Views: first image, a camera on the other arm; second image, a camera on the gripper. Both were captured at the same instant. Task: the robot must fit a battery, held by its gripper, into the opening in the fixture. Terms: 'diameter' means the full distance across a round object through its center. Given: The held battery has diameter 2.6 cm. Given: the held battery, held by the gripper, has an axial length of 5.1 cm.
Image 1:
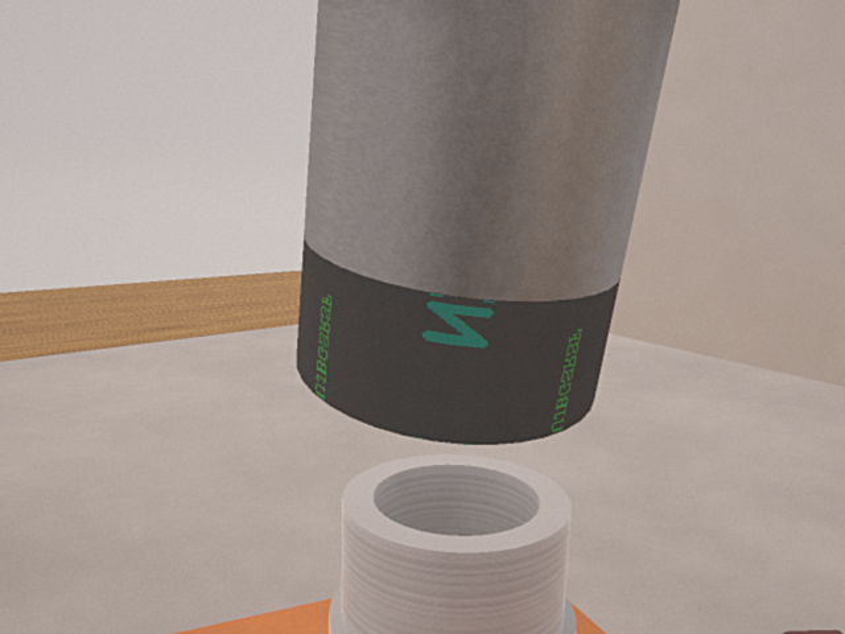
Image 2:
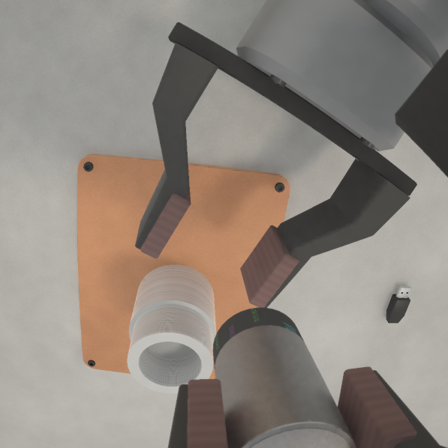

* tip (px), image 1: [445, 371]
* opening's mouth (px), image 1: [456, 496]
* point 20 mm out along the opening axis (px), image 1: [460, 374]
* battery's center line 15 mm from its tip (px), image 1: [468, 204]
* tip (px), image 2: [256, 346]
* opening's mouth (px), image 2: [170, 365]
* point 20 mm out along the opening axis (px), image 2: [167, 400]
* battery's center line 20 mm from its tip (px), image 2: [268, 385]
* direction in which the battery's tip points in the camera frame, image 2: [-0.03, -0.21, 0.98]
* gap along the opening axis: 34 mm
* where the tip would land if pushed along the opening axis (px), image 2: [245, 285]
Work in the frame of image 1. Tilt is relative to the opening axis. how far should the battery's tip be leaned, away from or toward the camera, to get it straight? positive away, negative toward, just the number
-9°
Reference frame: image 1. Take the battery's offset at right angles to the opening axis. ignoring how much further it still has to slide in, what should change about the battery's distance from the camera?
make it farther
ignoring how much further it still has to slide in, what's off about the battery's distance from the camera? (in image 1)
it's too close
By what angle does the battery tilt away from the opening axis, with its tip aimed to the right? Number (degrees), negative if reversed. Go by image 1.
-6
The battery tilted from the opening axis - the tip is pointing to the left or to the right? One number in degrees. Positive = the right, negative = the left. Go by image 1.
-6
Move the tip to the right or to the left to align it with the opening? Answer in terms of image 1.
right
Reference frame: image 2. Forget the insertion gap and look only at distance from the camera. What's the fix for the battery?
Move it away from the camera.
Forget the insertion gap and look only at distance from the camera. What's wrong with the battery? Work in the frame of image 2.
Too close to the camera.
